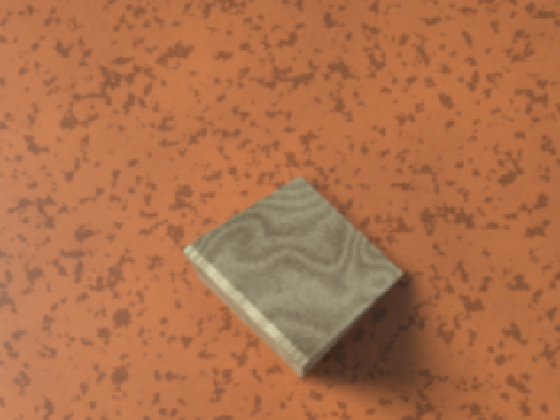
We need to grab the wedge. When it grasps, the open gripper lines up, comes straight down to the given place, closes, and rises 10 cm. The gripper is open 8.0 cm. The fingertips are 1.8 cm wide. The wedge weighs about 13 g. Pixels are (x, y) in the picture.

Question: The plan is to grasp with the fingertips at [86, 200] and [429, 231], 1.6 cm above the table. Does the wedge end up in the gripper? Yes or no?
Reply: No
